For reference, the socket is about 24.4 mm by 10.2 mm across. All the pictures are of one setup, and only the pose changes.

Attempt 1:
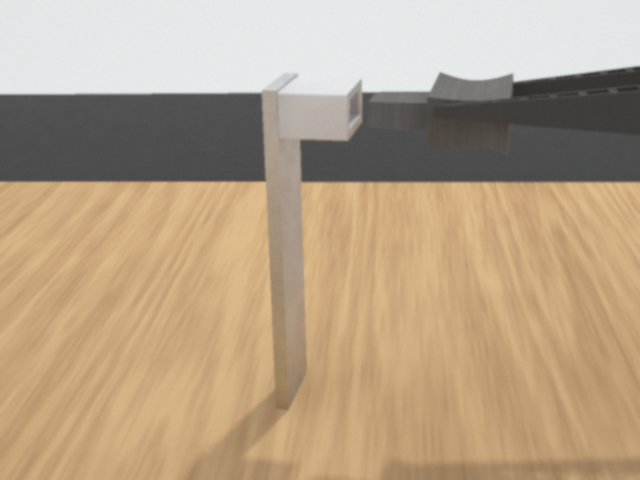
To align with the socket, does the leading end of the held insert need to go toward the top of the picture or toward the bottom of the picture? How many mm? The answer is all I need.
0.0 mm

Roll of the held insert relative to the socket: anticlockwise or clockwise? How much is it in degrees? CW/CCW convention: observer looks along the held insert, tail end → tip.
0°
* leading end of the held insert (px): [371, 109]
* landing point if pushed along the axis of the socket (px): [354, 108]
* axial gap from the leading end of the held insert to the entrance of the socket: 6.9 mm

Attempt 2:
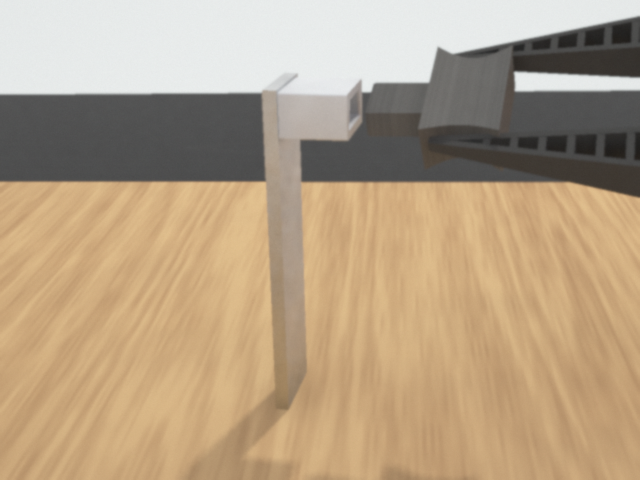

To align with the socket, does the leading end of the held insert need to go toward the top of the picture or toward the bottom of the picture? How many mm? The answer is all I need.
0.9 mm down

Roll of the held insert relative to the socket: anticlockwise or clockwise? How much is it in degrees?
29° anticlockwise
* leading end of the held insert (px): [371, 106]
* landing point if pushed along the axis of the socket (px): [356, 106]
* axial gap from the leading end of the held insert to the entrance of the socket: 5.8 mm

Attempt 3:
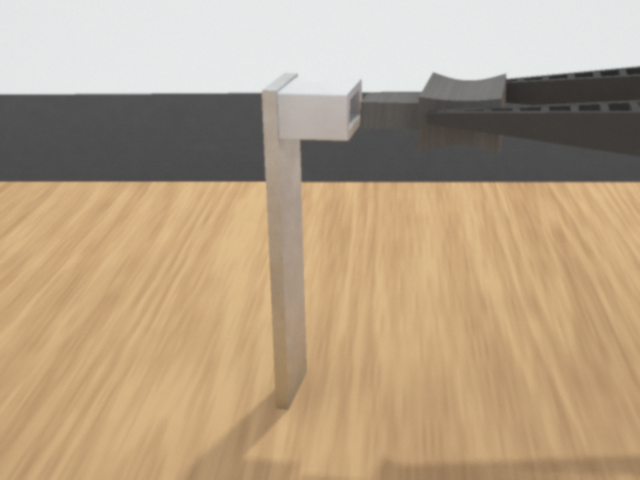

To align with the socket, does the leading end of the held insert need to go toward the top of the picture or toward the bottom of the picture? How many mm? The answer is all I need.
0.0 mm

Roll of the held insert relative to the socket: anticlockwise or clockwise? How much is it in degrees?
0°
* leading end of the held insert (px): [364, 109]
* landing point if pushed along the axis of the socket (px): [354, 108]
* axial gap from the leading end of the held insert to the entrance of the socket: 3.9 mm

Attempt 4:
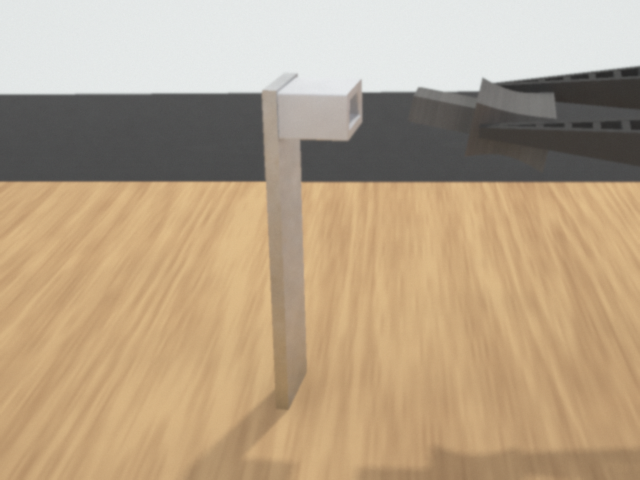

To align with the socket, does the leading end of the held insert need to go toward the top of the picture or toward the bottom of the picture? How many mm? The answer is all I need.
3.0 mm down

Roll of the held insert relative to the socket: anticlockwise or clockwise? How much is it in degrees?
0°
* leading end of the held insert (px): [413, 102]
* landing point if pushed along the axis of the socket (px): [358, 101]
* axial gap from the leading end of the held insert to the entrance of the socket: 22.5 mm

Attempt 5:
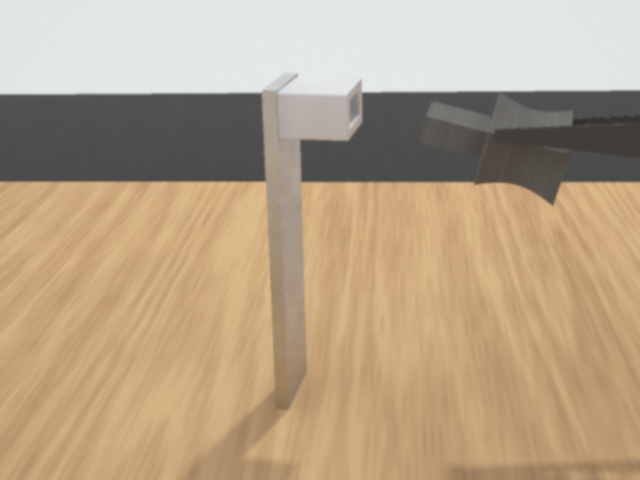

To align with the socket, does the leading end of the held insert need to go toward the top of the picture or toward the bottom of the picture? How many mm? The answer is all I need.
3.7 mm up

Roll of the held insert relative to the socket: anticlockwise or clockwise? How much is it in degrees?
6° anticlockwise
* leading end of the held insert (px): [426, 120]
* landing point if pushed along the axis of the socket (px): [352, 118]
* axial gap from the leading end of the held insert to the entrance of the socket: 29.1 mm

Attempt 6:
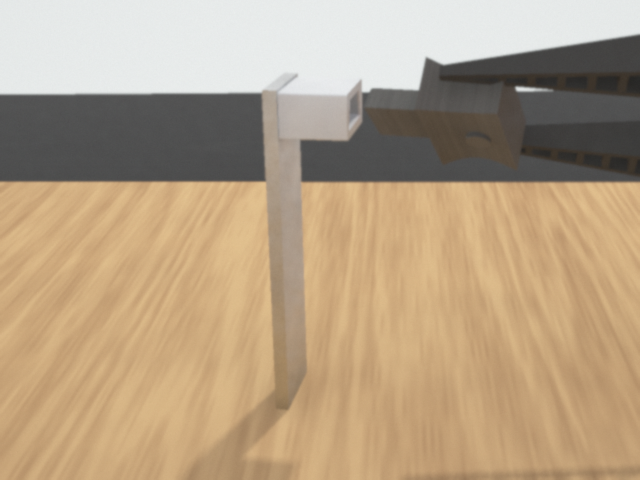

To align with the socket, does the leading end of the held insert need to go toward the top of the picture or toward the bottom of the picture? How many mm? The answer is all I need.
0.3 mm up

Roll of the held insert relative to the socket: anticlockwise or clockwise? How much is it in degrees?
39° clockwise
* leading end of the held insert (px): [374, 110]
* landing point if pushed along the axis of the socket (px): [351, 109]
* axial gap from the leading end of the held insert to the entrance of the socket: 8.9 mm

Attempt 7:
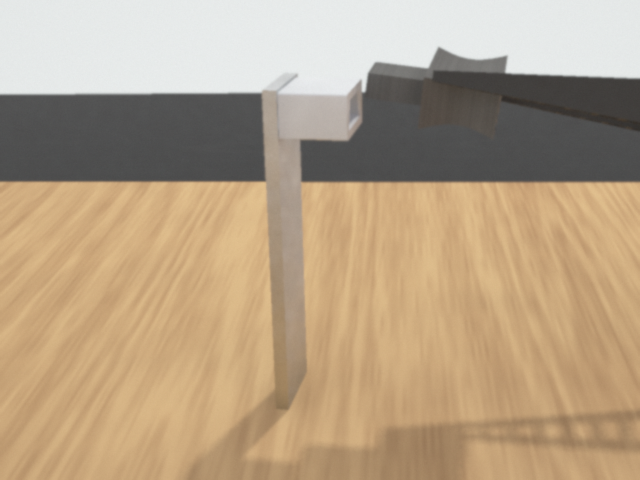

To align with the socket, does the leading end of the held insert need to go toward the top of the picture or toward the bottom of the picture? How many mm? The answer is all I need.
12.4 mm down

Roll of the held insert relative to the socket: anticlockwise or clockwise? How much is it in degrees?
5° anticlockwise
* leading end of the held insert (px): [370, 78]
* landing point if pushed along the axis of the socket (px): [364, 78]
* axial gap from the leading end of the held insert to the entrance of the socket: 2.3 mm

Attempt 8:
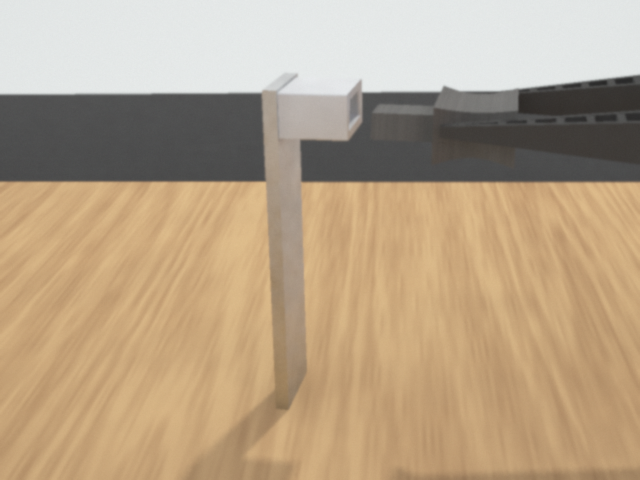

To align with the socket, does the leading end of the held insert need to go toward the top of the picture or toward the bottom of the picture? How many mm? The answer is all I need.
4.5 mm up

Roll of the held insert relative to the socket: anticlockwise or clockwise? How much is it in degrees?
2° clockwise
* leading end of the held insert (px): [374, 120]
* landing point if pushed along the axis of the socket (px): [351, 120]
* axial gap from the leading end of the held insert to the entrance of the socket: 9.4 mm
